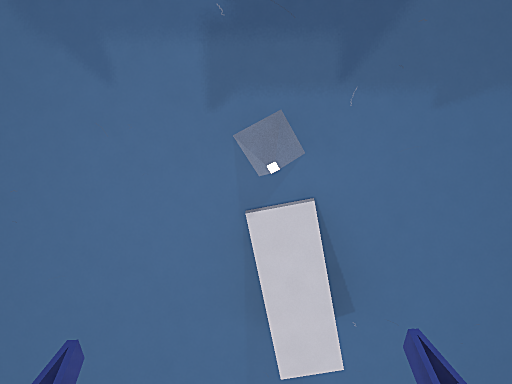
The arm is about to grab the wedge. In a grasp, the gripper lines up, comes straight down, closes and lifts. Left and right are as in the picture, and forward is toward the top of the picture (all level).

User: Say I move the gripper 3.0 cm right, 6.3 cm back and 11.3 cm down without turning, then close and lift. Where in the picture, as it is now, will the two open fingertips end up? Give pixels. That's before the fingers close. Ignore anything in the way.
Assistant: (208, 258) and (371, 254)

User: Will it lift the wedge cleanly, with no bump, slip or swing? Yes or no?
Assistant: Yes
